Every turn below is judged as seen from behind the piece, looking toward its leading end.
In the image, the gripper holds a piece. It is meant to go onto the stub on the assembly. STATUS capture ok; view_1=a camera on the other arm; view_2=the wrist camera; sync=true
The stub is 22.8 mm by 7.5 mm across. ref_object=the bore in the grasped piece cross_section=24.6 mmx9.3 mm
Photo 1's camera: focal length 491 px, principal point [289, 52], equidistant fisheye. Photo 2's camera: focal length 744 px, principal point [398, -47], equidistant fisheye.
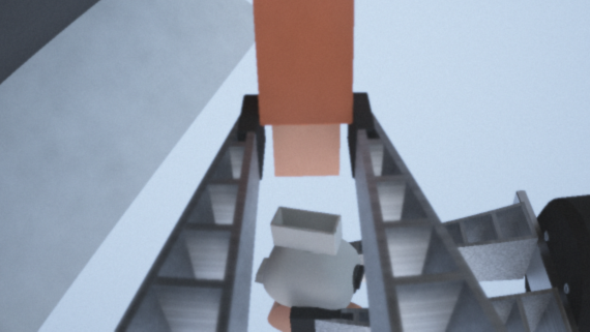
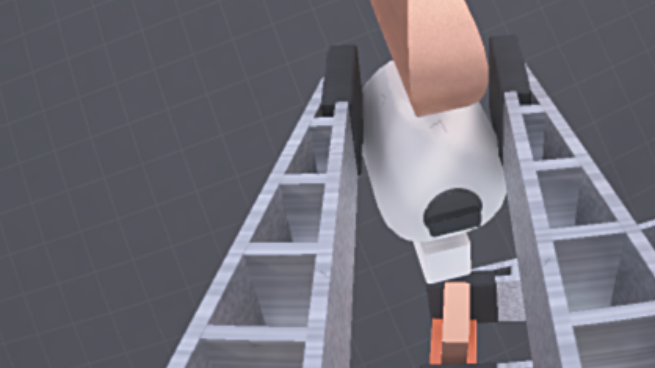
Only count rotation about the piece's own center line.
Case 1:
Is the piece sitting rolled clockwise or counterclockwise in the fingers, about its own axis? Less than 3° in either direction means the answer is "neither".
Counterclockwise
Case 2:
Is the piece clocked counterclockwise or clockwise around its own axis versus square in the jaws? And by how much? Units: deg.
Counterclockwise, 13°
